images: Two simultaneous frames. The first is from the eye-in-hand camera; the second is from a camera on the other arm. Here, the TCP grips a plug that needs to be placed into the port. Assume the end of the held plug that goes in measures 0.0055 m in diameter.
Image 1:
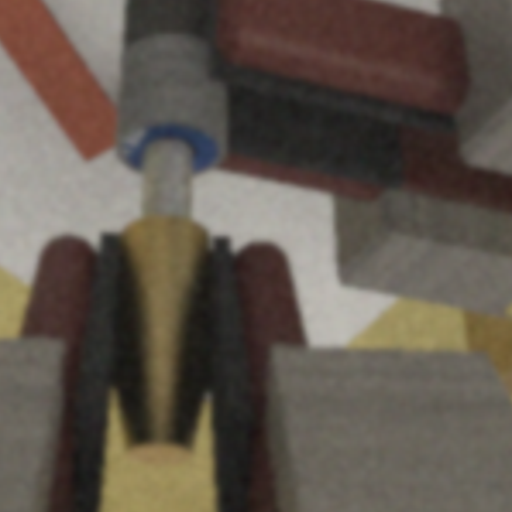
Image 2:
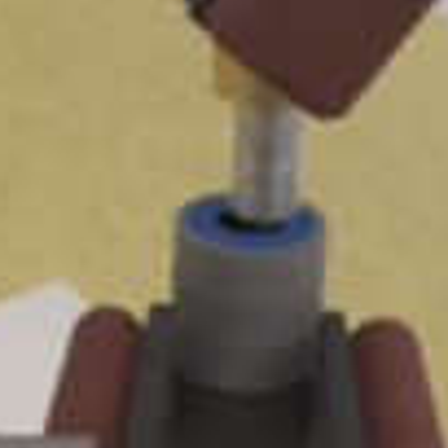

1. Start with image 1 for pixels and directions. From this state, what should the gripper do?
Shift the plug 1.2 mm away from the viewer. Then guide it straight in.
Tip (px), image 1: [168, 146]
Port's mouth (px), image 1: [170, 150]
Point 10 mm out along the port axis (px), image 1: [168, 231]
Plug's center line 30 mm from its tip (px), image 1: [160, 422]
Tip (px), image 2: [263, 216]
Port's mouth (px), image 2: [250, 220]
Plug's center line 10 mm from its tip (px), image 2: [269, 102]
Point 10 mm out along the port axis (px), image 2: [256, 105]
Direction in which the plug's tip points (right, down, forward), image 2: [-0.05, 0.97, 0.24]
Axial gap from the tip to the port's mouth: 0.2 mm
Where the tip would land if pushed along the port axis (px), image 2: [263, 218]
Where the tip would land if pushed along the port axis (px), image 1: [168, 145]
